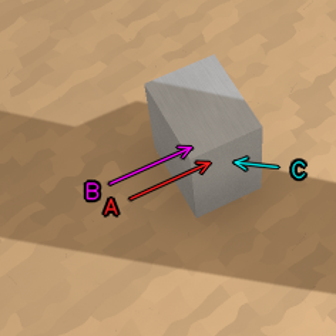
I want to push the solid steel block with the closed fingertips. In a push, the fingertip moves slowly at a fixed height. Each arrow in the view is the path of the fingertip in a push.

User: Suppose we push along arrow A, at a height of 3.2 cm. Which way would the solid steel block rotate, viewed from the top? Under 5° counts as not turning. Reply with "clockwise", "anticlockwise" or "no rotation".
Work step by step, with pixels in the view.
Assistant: The push goes from (130, 198) to (209, 163).
In the view, it goes mostly right.
The center of mass is at (205, 137). Projected to the push's height, it's at (205, 142).
The push's line passes below the center of mass.
Pushing right, below the center of mass, turns it counterclockwise.
Answer: anticlockwise
